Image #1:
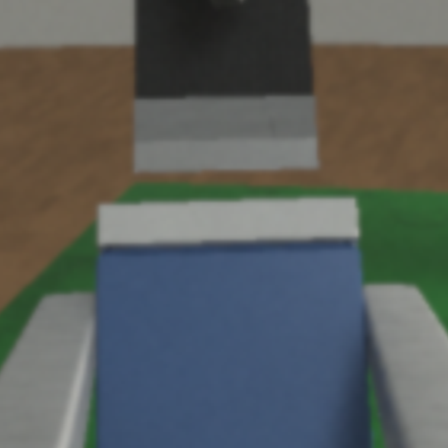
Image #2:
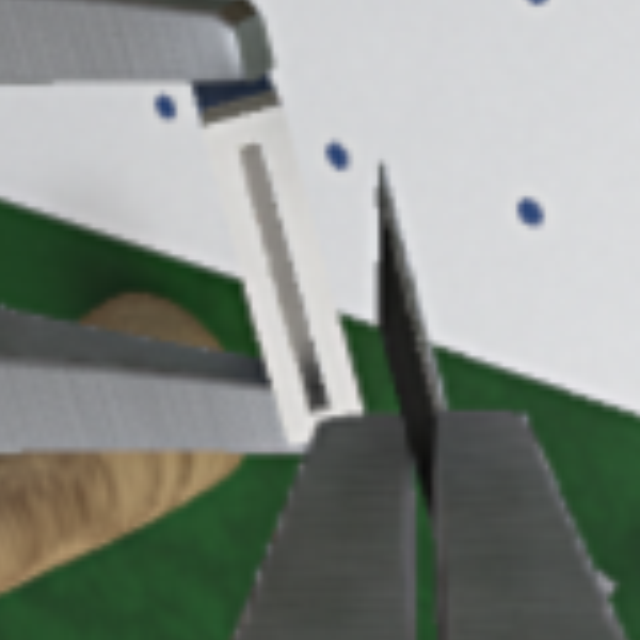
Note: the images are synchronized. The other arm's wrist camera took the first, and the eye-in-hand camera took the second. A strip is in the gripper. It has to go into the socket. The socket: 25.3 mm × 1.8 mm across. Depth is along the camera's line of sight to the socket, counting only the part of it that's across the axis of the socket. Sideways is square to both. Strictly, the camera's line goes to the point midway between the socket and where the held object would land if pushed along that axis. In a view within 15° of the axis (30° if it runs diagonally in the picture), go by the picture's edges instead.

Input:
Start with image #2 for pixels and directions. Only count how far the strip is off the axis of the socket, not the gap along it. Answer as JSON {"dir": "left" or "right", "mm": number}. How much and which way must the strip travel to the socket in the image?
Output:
{"dir": "left", "mm": 9.6}

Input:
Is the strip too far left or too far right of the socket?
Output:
right

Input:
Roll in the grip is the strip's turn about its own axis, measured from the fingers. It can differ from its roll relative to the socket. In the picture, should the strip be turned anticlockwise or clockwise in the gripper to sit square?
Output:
clockwise

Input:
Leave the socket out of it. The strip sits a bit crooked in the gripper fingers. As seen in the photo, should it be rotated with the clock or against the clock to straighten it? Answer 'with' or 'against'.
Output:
with

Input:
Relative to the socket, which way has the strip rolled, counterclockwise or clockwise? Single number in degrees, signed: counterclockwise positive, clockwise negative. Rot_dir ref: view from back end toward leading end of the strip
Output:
+0.6
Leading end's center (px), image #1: (226, 169)
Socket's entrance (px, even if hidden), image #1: (226, 213)
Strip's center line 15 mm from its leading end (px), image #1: (223, 63)
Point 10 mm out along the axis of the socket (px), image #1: (224, 140)
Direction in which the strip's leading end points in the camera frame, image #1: [0.02, 0.98, -0.19]
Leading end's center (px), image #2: (415, 297)
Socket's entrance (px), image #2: (286, 280)
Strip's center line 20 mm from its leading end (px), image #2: (418, 405)
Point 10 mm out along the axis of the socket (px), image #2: (299, 321)
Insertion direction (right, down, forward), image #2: [-0.12, -0.40, 0.91]
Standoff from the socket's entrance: 11.0 mm
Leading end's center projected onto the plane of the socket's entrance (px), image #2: (394, 253)
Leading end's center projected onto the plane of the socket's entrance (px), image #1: (229, 246)
